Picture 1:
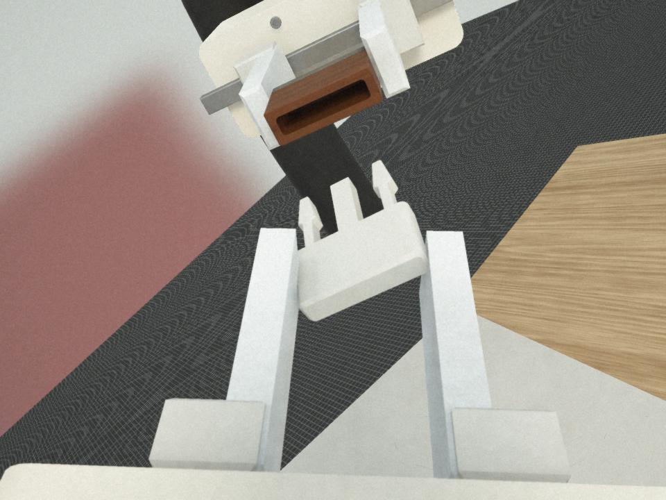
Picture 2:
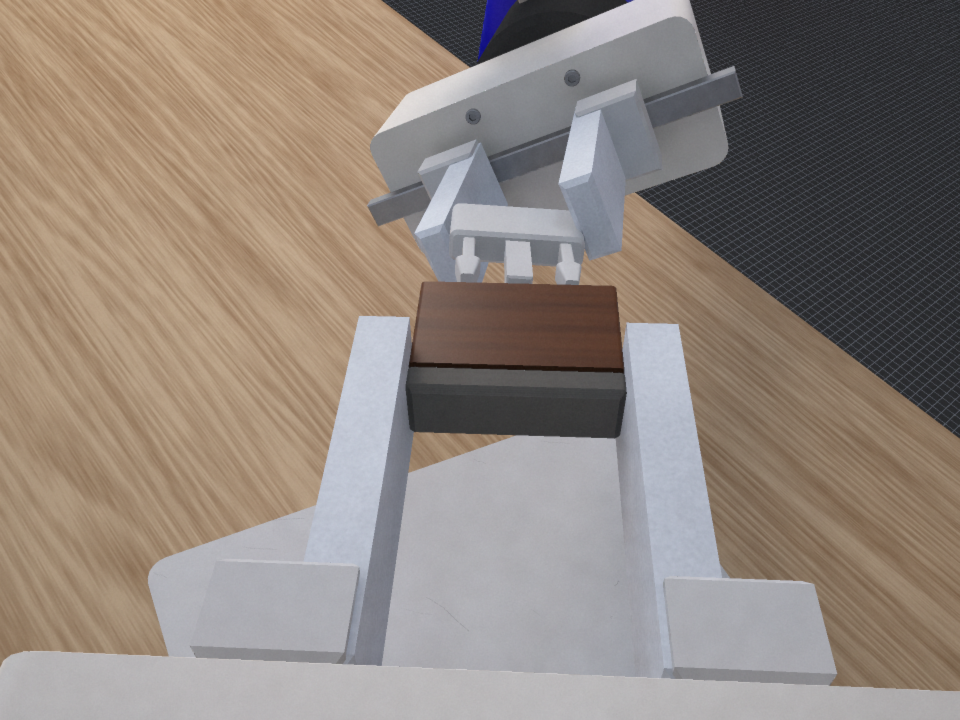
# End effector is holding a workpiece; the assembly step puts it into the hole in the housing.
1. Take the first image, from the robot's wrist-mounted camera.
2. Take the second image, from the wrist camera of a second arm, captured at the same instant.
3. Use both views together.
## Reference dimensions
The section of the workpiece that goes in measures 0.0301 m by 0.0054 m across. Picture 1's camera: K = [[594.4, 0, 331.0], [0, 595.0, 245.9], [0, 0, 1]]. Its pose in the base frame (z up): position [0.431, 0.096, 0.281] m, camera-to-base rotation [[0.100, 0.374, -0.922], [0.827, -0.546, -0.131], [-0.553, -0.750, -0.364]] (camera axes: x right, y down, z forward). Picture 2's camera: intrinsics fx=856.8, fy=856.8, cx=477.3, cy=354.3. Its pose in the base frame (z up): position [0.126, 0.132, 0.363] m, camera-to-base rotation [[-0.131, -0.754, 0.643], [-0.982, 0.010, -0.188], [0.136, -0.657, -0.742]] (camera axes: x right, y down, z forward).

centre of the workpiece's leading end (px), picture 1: [343, 186]
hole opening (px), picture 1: [322, 108]
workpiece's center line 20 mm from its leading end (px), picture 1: [352, 231]
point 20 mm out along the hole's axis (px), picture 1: [320, 130]
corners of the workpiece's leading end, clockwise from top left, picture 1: [299, 200], [380, 159], [388, 172], [307, 212]
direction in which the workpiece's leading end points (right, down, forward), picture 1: [-0.11, -0.68, 0.73]
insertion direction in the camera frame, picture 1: [0.02, -0.52, 0.85]
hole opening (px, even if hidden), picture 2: [517, 306]
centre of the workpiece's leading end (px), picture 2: [519, 287]
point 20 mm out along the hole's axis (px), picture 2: [519, 244]
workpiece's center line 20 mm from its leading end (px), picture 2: [516, 252]
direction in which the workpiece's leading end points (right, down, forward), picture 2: [-0.01, 0.51, -0.86]
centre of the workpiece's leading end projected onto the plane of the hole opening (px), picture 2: [516, 367]
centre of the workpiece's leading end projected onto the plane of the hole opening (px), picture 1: [343, 152]

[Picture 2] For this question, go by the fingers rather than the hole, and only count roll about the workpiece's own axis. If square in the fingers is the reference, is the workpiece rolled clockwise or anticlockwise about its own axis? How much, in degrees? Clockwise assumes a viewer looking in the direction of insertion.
27° anticlockwise

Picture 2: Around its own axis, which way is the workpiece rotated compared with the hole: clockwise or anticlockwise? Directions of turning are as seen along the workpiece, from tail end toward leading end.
anticlockwise

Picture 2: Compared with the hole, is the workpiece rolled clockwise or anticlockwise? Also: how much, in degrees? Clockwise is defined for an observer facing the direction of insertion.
4° anticlockwise

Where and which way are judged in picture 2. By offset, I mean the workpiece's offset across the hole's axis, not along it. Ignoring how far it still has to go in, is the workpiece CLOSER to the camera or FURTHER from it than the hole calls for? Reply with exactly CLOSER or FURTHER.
FURTHER

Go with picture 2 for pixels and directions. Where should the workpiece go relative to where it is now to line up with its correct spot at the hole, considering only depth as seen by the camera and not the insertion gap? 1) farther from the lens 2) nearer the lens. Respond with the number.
2

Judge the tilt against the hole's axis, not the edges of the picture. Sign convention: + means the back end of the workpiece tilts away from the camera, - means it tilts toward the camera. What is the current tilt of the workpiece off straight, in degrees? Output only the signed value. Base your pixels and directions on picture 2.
+14

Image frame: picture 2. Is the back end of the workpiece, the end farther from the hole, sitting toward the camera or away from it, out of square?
Away from it

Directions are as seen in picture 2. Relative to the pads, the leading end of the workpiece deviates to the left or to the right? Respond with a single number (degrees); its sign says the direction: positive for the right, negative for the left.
+9

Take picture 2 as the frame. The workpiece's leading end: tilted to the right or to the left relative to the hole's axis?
right
